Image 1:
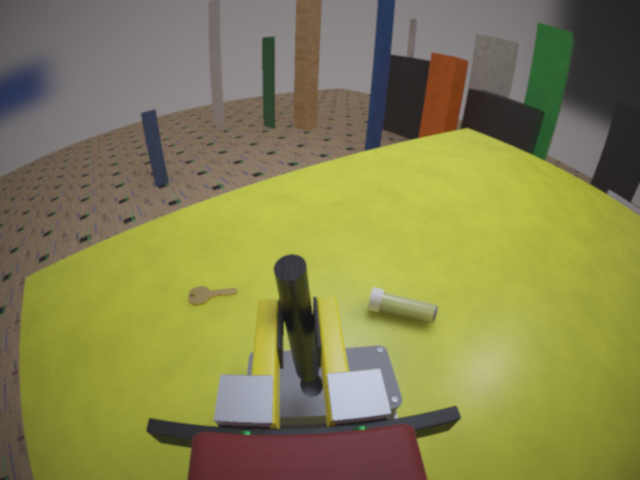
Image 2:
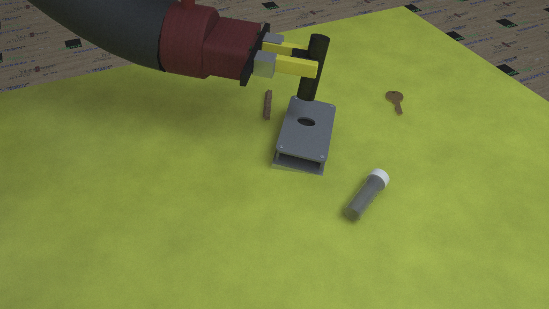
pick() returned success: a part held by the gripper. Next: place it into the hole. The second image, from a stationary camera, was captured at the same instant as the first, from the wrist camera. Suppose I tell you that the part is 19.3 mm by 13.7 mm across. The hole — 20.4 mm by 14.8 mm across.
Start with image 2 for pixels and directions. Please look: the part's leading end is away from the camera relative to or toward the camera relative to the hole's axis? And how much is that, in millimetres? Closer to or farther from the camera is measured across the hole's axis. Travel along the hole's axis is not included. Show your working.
Image 2: leading end at (305, 97), hole at (306, 121)
Image 1: leading end at (307, 367), hole at (311, 384)
Let g be the gap along the axis, d the offset away from image 2's camera, and s the offset to the right in image 2
s ≈ -6.9 mm
In image 2 it looks 24.3 mm out along the axis: 0.78 g + 0.62 d + 0.01 s = 24.3
In image 1 it looks -2.4 mm across the axis (right is positive): -1.0 d - 0.08 s = -2.4
Solving: g = 28.9 mm, d = 3.0 mm
Answer: away, 3.0 mm

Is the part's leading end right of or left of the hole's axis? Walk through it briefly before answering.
Leading end at (305, 97), hole at (306, 121)
Gap along the axis ≈ 28.7 mm
Pushed straight in, it lands at (300, 118)
Its miss has a component of 6.3 px left
Scale that way ≈ 0.91 px/mm
Offset = 6.3 / 0.91 = 6.9 mm
Answer: left

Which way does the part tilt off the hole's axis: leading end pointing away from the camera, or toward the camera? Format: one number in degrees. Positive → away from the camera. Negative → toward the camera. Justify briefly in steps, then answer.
If it were straight, the part would be seen about 54° from end-on
It's seen about 60° from end-on
Its back end leans 60 - 54 = 6° away from the camera, so its leading end points toward the camera
Answer: -6

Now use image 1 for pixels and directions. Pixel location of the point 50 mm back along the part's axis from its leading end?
(295, 300)

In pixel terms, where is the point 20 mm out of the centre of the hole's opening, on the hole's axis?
(311, 366)

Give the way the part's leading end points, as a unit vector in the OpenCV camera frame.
[0.07, 0.88, 0.47]

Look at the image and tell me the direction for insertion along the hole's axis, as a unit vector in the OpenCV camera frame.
[-0.03, 0.88, 0.48]

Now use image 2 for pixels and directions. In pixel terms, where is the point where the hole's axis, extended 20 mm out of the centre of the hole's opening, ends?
(309, 107)

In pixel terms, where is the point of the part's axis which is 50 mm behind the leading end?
(316, 54)

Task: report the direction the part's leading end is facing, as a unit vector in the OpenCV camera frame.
[-0.18, 0.77, 0.61]

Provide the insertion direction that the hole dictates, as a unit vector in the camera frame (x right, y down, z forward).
[-0.14, 0.71, 0.69]

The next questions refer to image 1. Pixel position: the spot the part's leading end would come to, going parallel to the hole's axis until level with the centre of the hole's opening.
(307, 393)
